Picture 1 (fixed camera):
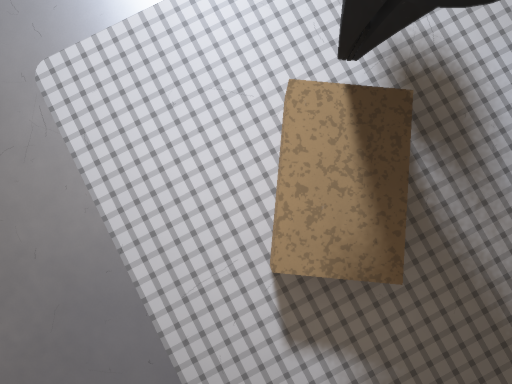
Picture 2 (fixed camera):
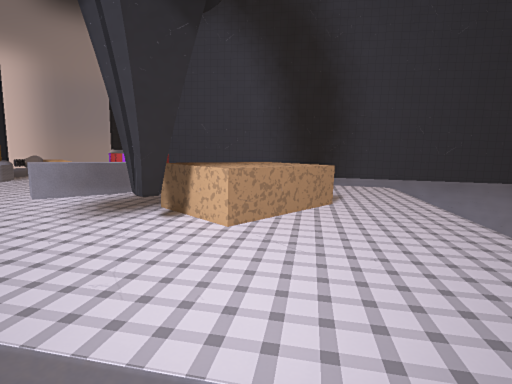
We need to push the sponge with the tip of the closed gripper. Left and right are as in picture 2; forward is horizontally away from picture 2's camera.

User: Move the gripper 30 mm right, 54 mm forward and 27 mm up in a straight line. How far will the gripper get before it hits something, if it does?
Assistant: About 22 mm
